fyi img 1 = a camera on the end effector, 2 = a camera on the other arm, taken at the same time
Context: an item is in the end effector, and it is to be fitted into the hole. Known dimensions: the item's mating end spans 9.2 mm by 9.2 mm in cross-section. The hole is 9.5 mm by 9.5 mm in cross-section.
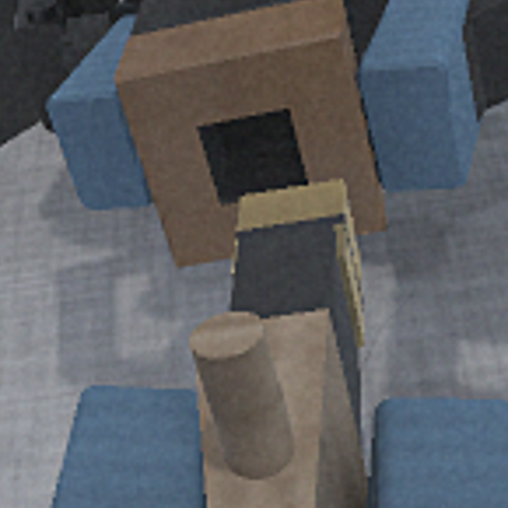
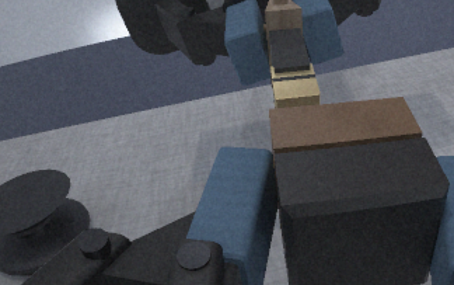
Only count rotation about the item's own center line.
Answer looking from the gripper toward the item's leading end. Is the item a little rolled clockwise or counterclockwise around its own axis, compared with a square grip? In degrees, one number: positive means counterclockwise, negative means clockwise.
13
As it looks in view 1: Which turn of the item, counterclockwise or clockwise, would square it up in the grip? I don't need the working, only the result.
Clockwise
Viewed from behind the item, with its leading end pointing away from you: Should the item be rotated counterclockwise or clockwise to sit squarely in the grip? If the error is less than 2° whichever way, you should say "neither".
Clockwise
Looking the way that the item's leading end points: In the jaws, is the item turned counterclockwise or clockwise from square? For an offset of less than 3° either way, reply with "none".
Counterclockwise
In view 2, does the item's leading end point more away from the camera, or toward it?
Toward
